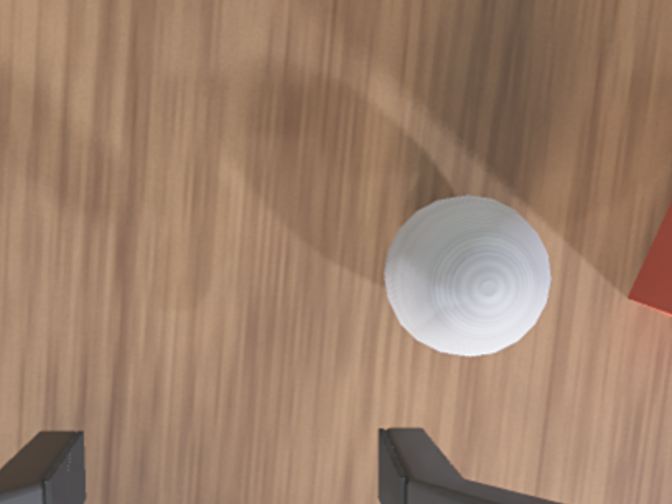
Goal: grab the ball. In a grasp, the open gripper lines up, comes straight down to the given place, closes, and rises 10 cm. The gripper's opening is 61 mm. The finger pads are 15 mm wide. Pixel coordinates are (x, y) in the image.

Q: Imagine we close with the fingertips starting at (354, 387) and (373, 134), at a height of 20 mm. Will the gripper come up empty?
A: Yes.
